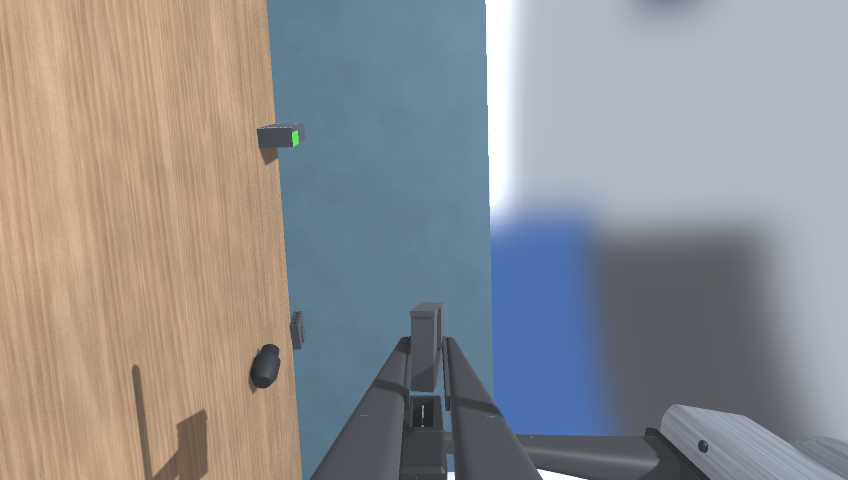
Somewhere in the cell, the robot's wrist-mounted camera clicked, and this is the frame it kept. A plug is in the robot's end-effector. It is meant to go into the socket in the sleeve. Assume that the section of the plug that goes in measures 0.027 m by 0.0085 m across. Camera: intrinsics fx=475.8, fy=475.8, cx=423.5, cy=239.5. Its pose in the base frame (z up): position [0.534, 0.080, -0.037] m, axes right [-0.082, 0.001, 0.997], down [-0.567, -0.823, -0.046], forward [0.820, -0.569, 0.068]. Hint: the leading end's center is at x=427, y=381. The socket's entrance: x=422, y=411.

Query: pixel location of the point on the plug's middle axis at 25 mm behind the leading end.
x=427, y=318

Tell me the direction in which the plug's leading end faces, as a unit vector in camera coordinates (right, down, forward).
[-0.01, 1.00, -0.02]

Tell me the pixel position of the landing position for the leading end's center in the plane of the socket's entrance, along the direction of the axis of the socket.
x=427, y=408

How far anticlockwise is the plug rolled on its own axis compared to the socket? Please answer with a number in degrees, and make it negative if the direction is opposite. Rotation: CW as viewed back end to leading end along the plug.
-8

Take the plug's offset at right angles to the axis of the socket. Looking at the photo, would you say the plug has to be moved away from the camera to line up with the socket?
No

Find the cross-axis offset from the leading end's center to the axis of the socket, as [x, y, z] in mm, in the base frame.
[-2.5, 1.7, -2.0]

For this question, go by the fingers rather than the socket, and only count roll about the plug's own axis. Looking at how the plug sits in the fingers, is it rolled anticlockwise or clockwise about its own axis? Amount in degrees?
Clockwise, 8°

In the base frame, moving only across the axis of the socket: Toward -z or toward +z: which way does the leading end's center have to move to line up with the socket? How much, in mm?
-z, 2 mm

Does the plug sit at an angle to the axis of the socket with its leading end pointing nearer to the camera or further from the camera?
Nearer

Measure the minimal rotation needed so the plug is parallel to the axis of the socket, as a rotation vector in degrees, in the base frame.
[0, 0, 4]

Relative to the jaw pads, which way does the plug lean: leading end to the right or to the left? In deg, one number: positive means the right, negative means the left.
0
